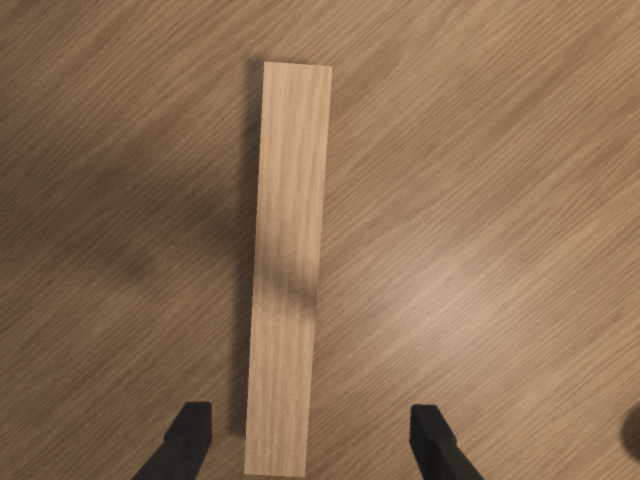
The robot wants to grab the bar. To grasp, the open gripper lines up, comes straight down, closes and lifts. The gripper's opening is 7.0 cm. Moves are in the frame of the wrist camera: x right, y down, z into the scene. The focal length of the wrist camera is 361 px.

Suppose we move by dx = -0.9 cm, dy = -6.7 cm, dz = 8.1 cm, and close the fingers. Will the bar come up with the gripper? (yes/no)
yes

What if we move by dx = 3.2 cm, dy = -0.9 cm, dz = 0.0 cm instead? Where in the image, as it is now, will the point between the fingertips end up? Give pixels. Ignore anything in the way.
[400, 399]

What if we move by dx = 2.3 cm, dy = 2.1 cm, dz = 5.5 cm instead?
[359, 408]

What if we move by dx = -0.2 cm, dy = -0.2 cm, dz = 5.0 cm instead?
[310, 368]
